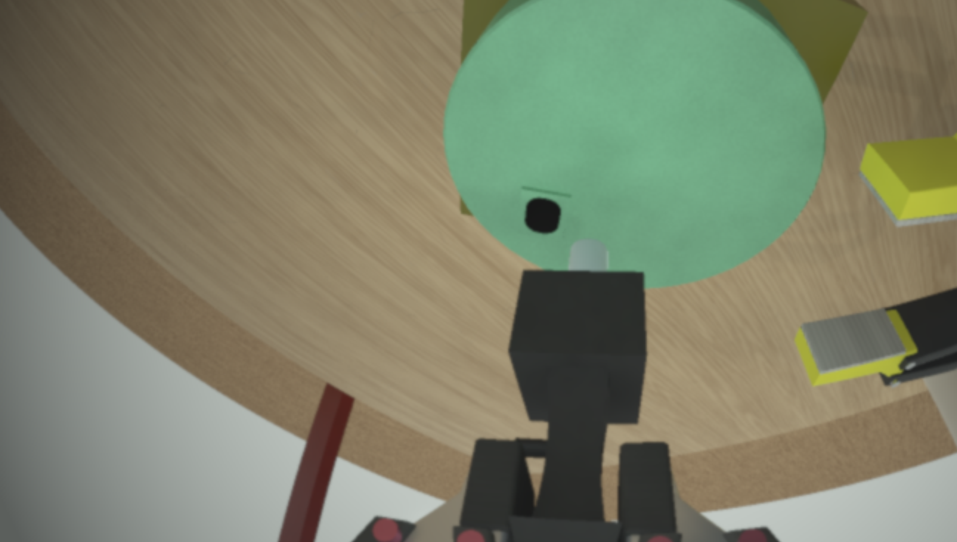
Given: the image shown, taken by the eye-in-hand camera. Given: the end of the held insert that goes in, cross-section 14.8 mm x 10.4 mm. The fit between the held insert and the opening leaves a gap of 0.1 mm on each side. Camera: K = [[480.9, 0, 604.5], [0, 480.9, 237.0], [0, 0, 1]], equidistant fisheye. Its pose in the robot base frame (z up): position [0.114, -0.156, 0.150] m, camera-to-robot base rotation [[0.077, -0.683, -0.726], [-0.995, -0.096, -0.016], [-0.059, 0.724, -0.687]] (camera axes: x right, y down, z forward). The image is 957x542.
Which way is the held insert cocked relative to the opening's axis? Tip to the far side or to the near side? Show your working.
If it were straight, the held insert would be seen about 49° from end-on
It's seen about 46° from end-on
Its tail end leans 49 - 46 = 3° to the near side, so its tip points to the far side
Answer: Far side
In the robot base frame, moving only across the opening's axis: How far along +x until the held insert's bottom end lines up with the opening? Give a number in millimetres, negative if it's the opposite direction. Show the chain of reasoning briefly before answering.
Move right ≈ -15.3 mm, along [-0.09, -1.00, 0.00]
Move to the far side ≈ -1.8 mm, along [-1.00, 0.09, 0.00]
x: -15.3 × -0.09 + -1.8 × -1.0 = 3.2 mm
Answer: 3.2
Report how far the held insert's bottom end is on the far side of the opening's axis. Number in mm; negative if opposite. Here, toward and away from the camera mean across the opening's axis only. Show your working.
Tip at (589, 256), opening at (542, 216)
Gap along the axis ≈ 11.2 mm
Pushed straight in, it lands at (592, 228)
Its miss has a component of 4.3 px to the far side
Scale that way ≈ 2.35 px/mm
Offset = 4.3 / 2.35 = 1.8 mm
Answer: 1.8
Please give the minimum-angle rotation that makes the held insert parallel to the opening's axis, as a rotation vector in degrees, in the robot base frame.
[-2, -3, 0]
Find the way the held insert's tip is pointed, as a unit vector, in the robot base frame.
[-0.06, 0.03, -1.00]
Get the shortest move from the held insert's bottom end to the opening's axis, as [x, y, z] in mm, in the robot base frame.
[3.2, 15.1, 0.0]
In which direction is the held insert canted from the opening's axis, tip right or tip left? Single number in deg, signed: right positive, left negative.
-1
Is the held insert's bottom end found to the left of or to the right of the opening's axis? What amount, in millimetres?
Right, 15.3 mm
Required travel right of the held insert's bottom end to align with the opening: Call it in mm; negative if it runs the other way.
-15.3
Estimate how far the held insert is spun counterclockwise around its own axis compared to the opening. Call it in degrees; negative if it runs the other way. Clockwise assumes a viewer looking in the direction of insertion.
11
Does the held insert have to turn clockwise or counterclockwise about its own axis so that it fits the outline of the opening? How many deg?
Clockwise, 11°
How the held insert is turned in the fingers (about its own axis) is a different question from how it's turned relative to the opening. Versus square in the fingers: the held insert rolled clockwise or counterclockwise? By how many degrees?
0°
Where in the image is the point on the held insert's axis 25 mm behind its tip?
(584, 327)
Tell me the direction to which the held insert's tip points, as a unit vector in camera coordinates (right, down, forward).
[0.03, -0.69, 0.73]
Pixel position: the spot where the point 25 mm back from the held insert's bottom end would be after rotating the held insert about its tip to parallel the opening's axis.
(581, 330)
